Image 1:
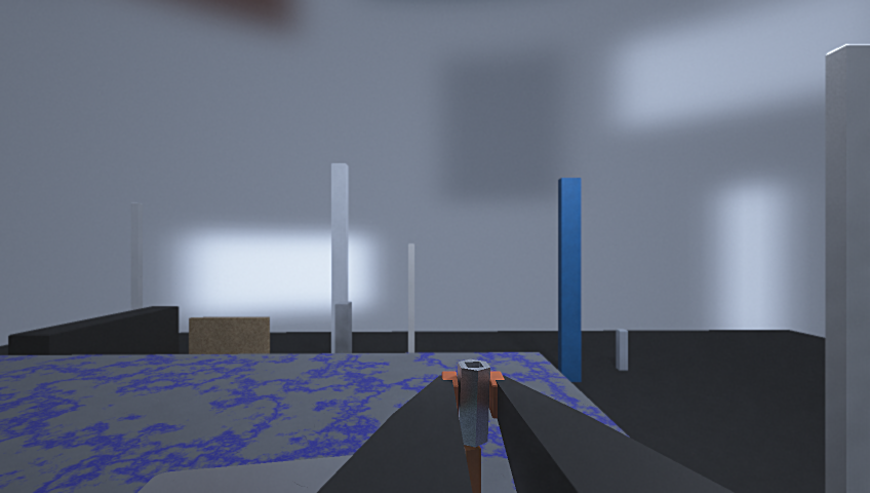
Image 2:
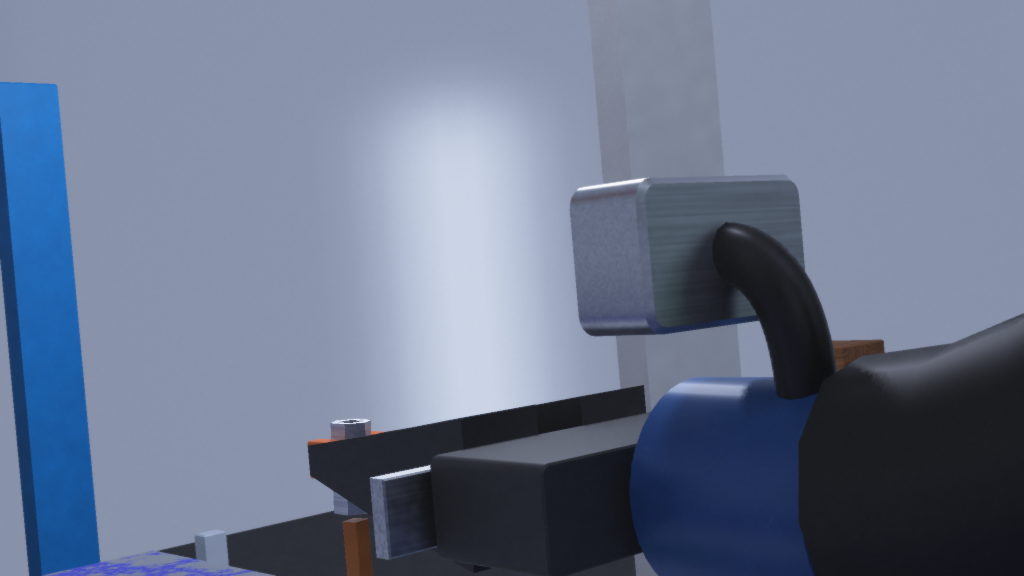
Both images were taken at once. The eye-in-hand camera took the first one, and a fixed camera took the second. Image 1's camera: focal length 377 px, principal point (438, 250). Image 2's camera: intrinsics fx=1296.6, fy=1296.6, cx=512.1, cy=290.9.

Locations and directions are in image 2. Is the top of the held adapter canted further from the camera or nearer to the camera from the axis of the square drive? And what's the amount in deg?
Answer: 1° nearer

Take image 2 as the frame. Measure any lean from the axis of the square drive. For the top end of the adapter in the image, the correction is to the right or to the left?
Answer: left

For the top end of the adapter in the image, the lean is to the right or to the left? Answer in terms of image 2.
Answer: right
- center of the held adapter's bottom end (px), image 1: (471, 438)
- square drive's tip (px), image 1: (471, 445)
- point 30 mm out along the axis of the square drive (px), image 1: (471, 371)
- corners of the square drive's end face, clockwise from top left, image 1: (461, 442), (476, 441), (481, 448), (466, 450)
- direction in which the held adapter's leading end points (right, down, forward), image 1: [-0.03, 1.00, 0.04]
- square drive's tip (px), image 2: (355, 520)
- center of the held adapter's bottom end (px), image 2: (354, 511)
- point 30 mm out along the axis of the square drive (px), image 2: (347, 431)
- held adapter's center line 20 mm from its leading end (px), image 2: (351, 452)
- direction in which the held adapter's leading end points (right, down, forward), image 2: [0.04, 1.00, 0.02]
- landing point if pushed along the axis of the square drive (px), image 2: (354, 520)
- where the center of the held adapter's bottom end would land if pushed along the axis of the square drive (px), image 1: (471, 445)

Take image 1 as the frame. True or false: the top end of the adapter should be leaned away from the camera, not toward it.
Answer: True

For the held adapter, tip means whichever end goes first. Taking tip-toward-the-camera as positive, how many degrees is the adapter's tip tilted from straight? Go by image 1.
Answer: -2 degrees
